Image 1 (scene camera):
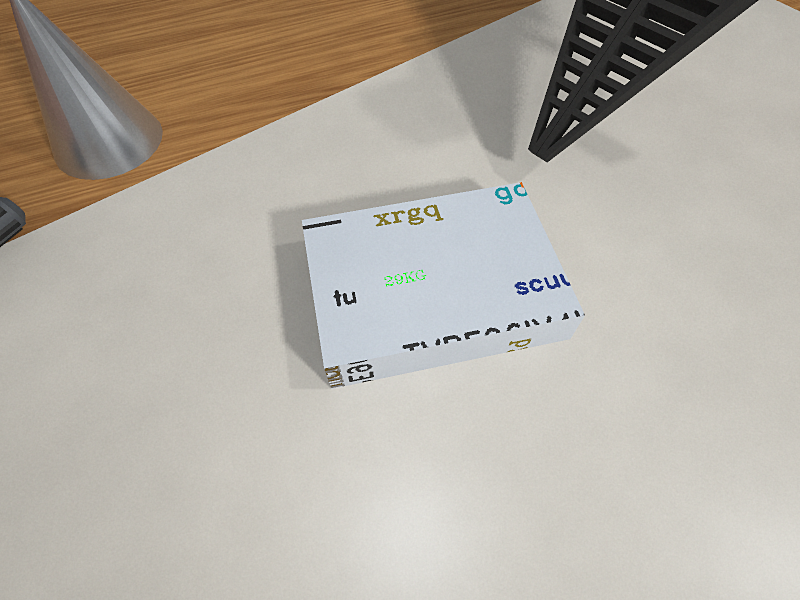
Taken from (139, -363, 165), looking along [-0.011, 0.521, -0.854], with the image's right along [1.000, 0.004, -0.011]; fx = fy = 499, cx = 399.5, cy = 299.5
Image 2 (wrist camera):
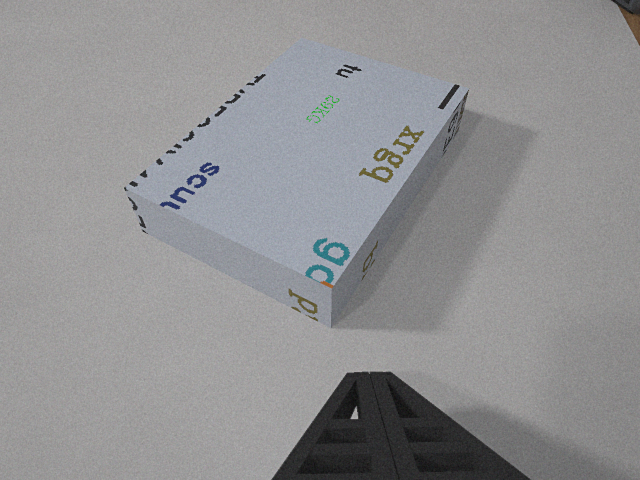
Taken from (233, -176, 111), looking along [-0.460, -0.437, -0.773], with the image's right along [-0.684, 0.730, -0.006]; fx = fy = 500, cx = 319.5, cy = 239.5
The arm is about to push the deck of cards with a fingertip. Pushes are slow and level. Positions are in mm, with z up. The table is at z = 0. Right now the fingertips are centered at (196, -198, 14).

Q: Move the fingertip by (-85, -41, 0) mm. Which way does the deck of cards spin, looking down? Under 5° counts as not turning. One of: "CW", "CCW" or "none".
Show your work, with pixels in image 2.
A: The push goes from (369, 384) to (438, 112).
In image 2, it goes mostly up.
The center of mass is at (313, 156). Projected to the push's height, it's at (313, 144).
The push's line passes right of the center of mass.
Pushing up, right of the center of mass, turns it counterclockwise.
Answer: CCW

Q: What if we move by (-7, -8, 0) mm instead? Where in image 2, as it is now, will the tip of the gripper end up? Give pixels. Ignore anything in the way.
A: (360, 337)
